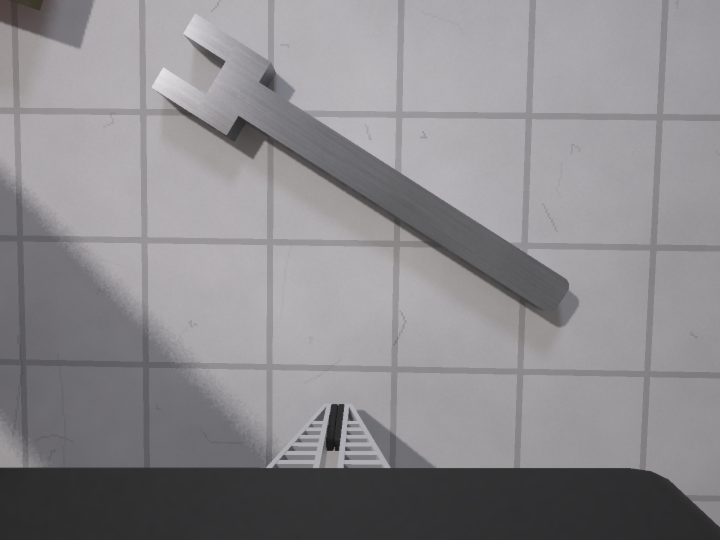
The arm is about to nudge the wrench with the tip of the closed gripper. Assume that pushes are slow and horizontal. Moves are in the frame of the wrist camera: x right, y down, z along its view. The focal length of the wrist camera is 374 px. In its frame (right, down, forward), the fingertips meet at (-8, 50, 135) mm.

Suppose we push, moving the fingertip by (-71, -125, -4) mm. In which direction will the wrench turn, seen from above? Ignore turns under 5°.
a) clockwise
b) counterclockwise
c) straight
c
